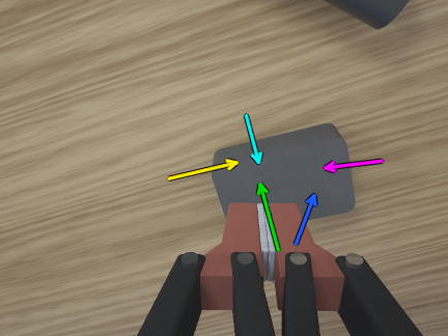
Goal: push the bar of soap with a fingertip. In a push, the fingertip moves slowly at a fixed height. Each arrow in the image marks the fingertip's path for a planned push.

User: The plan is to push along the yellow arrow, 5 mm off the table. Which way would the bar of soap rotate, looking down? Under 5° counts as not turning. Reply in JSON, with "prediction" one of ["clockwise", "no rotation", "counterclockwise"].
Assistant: {"prediction": "clockwise"}
